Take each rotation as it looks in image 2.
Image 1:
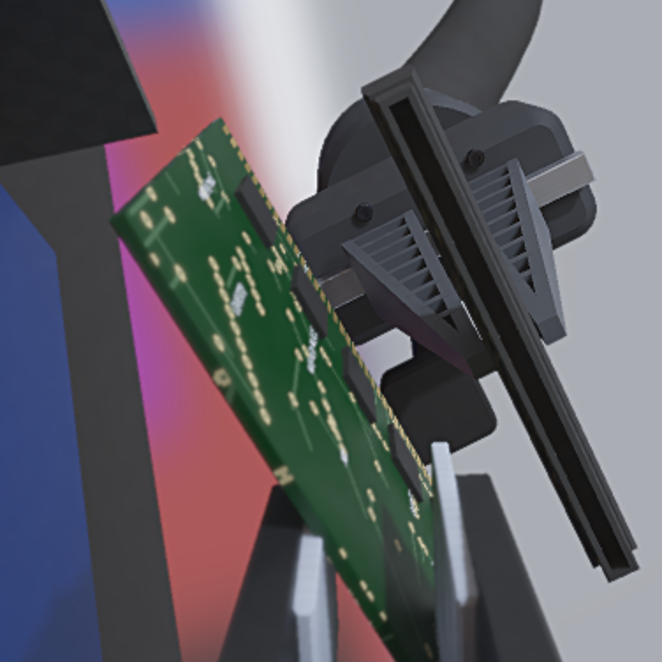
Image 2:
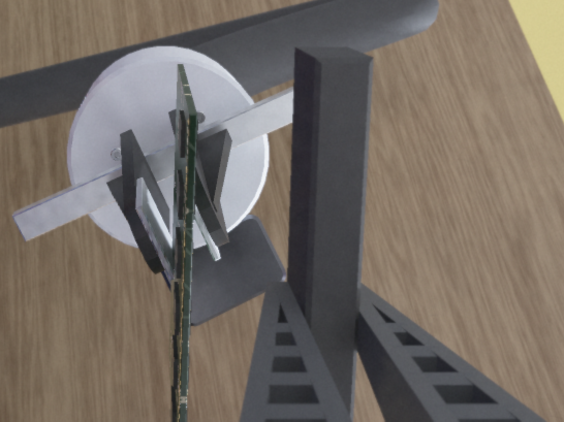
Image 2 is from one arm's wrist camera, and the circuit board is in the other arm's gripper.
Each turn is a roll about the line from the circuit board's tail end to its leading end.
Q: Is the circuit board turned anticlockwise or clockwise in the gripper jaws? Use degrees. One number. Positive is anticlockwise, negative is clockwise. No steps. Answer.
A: -25.8
